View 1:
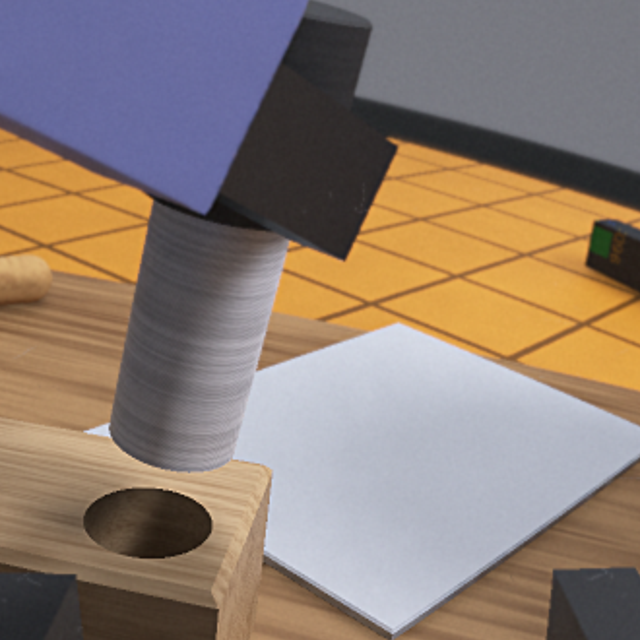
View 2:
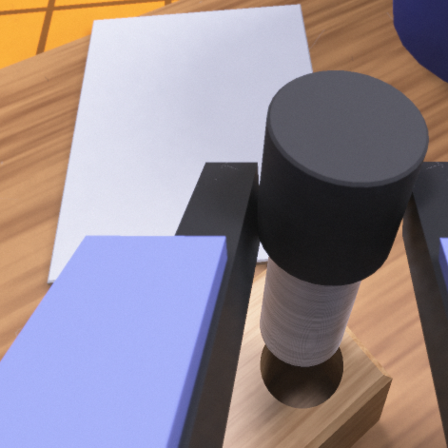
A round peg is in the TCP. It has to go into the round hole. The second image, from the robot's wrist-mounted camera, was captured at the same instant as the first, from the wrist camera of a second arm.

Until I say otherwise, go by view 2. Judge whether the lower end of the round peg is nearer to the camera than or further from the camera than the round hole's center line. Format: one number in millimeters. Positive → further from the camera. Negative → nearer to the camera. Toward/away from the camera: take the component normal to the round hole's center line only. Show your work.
View 2: leading end at [301, 324], round hole at [301, 363]
View 1: leading end at [172, 436], round hole at [147, 521]
Let g be the gap along the axis, d the offset away from view 2's camera, and s the offset to the right in view 2
s ≈ -0.1 mm
In view 2 it looks 8.3 mm out along the axis: 0.33 g + 0.95 d = 8.3
In view 1 it looks 13.1 mm out along the axis: 0.84 g + 0.31 d - 0.45 s = 13.1
Solving: g = 14.1 mm, d = 3.8 mm
Final answer: 3.8
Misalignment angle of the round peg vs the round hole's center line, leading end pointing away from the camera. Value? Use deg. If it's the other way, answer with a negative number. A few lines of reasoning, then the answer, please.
If it were straight, the round peg would be seen about 22° from end-on
It's seen about 28° from end-on
Its tail end leans 28 - 22 = 6° further from the camera, so its leading end points nearer to the camera
Final answer: -6
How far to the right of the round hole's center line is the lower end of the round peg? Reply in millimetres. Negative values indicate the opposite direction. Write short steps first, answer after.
Leading end at [301, 324], round hole at [301, 363]
Gap along the axis ≈ 14.1 mm
Pushed straight in, it lands at [301, 347]
Its miss has a component of 0.3 px to the left
Scale that way ≈ 4.05 px/mm
Offset = 0.3 / 4.05 = 0.1 mm
Final answer: -0.1
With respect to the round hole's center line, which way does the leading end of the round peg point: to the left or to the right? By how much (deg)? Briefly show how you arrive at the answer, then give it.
Leading end at [301, 324]
50 mm back along its center line: [333, 187]
If it were straight, that would be at [302, 207]
The difference has a component of 31.4 px to the right
At about 5.68 px/mm, that's 31.4 / 5.68 = 5.5 mm
Its tail end leans asin(5.5 / 50) = 6° that way, so its leading end points to the left
Final answer: 6 deg left
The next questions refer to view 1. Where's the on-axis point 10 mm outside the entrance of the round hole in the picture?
[150, 466]
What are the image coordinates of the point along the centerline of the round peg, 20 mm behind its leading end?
[198, 318]
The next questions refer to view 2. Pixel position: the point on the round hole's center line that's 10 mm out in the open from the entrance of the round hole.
[301, 347]
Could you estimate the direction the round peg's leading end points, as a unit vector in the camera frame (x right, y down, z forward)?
[-0.09, 0.75, 0.66]
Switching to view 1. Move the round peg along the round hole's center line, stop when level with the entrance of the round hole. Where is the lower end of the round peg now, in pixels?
[167, 514]
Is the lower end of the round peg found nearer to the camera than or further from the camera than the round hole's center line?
Further
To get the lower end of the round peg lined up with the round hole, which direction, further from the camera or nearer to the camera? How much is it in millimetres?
2.3 mm nearer
